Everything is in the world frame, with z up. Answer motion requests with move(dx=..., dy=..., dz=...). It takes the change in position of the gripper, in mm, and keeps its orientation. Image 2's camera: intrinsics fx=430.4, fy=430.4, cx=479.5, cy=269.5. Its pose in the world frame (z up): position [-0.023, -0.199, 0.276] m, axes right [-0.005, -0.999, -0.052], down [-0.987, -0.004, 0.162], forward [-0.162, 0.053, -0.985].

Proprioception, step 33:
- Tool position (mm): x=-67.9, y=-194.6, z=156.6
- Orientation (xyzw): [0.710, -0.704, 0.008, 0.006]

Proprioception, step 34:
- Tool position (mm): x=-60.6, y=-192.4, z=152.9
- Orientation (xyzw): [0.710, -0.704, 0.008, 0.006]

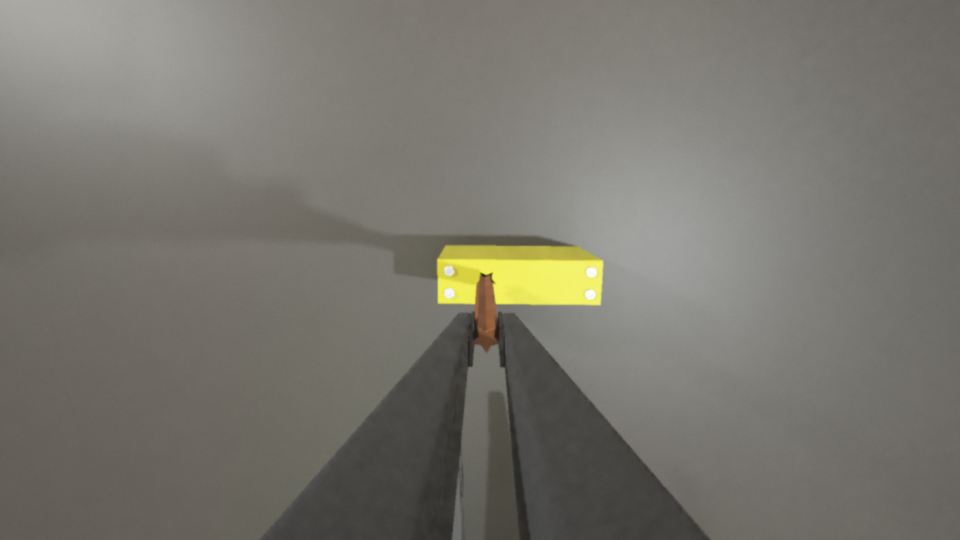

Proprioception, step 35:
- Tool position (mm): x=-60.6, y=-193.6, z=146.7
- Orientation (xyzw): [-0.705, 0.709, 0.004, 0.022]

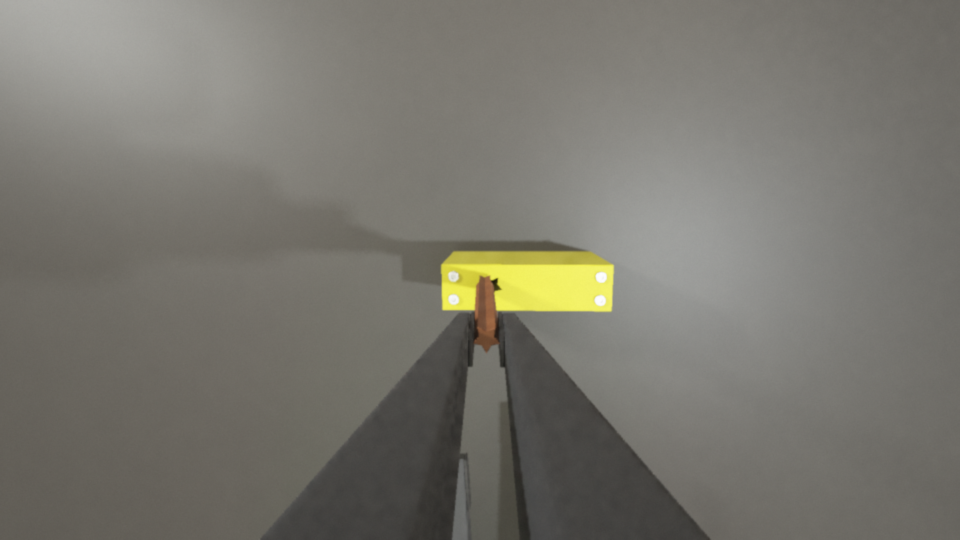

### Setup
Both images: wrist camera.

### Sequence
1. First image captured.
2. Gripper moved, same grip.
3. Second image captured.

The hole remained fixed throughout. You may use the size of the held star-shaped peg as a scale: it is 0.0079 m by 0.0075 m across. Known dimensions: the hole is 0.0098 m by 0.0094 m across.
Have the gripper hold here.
move(dx=0.0, dy=0.0, dz=0.0)
